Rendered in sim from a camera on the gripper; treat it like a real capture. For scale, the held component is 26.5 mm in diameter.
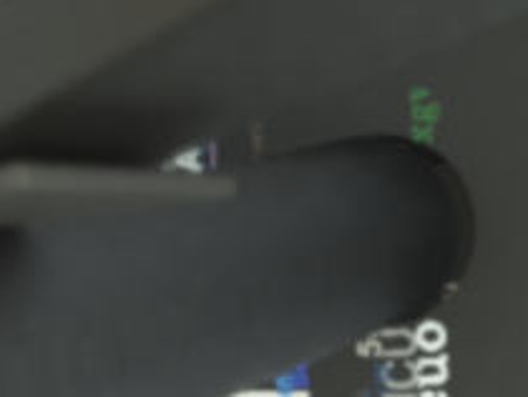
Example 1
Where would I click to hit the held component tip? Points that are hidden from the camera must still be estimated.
[370, 230]
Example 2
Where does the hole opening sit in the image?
[377, 231]
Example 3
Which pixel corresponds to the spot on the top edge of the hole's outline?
[391, 135]
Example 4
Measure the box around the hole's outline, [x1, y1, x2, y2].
[285, 134, 475, 326]
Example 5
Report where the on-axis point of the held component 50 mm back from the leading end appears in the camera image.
[168, 297]
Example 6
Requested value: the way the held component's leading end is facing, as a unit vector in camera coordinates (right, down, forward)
[0.67, -0.21, 0.71]
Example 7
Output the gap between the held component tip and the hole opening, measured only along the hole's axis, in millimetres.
2.8 mm
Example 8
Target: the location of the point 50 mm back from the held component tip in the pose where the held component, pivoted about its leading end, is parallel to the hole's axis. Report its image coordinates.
[220, 212]
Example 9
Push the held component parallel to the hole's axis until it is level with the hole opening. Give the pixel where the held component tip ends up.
[377, 231]
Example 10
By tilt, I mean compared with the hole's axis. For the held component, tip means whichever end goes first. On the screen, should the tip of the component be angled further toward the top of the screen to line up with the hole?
No
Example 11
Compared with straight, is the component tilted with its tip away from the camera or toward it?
It's tilted with its tip toward the camera.
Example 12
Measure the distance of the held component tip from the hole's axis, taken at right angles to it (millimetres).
0.0 mm
